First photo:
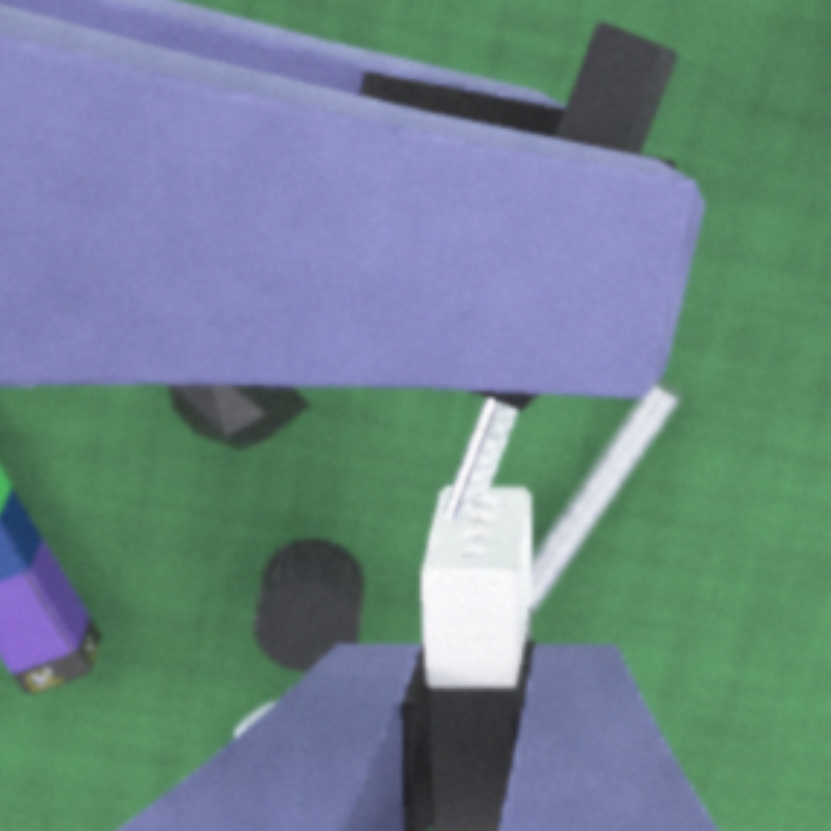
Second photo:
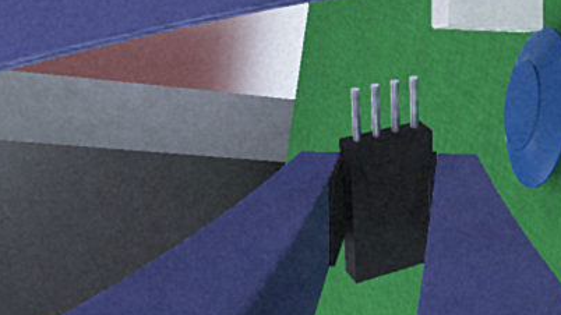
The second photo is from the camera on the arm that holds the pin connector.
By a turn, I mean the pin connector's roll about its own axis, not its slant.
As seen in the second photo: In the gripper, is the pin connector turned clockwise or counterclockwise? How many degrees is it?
Counterclockwise, 30°
